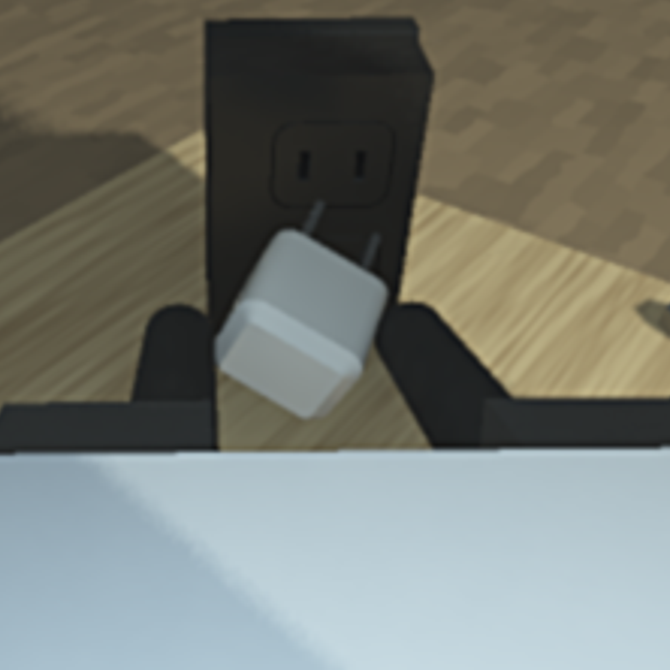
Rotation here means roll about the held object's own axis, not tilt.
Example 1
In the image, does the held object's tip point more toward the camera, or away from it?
away

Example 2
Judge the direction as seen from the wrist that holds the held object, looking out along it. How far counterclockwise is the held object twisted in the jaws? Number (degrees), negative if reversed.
-24

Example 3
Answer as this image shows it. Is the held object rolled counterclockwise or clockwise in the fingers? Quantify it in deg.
clockwise, 24°
